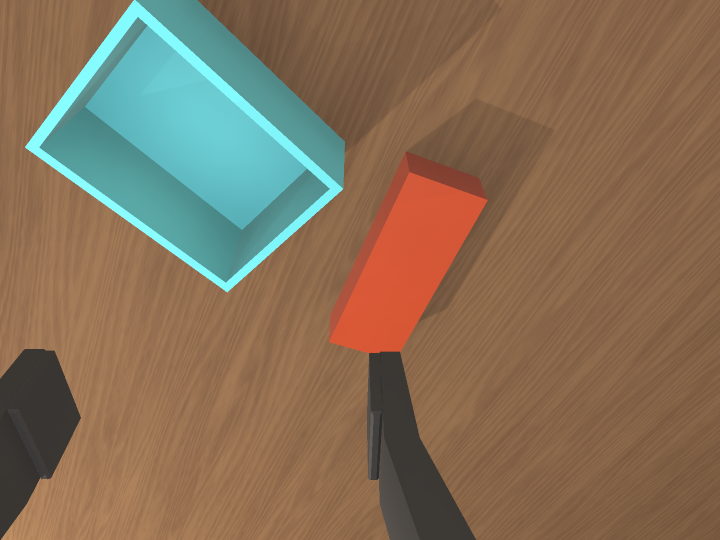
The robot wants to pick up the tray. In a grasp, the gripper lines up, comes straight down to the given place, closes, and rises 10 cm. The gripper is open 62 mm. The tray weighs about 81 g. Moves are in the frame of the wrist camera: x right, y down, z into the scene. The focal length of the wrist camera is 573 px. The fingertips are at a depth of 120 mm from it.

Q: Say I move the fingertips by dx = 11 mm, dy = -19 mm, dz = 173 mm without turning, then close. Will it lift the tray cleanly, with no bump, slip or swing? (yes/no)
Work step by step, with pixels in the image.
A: Open fingertips: [262, 280] and [384, 281]
Their height above the table: 32 mm
Way in: clear.
Between the pads: nothing. They close 10 mm to the side of it.
Answer: no
